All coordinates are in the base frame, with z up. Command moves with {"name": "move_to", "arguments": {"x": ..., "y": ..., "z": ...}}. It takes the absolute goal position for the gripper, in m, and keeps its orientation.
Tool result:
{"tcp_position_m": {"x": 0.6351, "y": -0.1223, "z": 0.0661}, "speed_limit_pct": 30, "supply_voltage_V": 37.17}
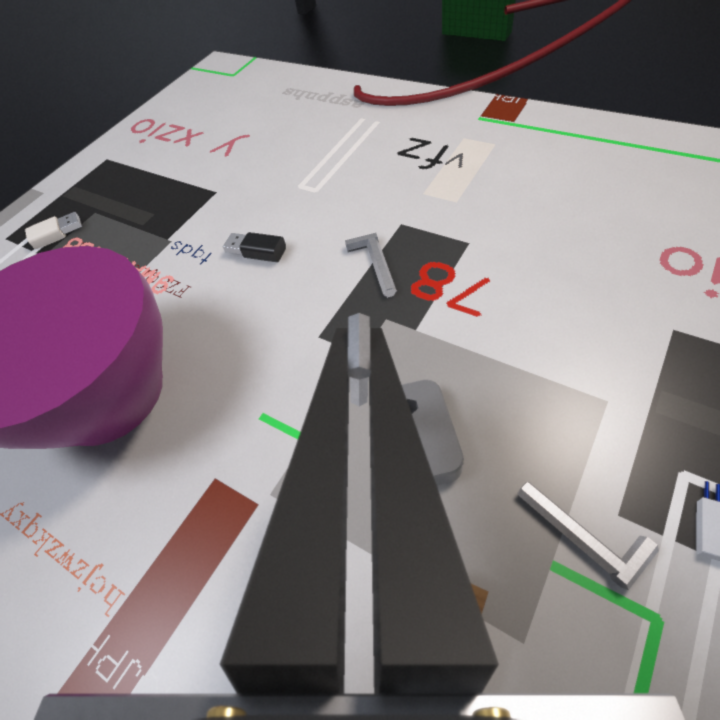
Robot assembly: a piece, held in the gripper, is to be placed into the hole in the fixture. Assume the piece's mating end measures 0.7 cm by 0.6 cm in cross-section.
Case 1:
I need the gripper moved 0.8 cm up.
{"name": "move_to", "arguments": {"x": 0.6351, "y": -0.1223, "z": 0.0741}}

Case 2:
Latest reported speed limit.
30%

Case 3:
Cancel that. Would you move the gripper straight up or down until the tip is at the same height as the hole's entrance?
{"name": "move_to", "arguments": {"x": 0.6351, "y": -0.1223, "z": 0.0391}}
